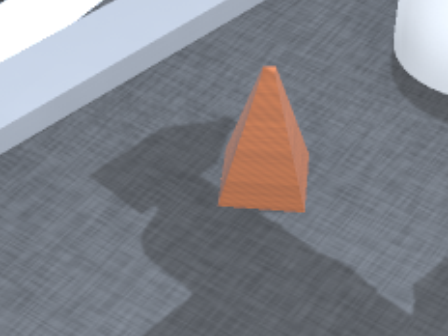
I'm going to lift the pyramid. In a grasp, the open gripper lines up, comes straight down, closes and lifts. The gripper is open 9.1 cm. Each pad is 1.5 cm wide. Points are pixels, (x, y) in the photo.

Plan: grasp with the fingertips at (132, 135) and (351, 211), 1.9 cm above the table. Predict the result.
It slips out as the fingers close.
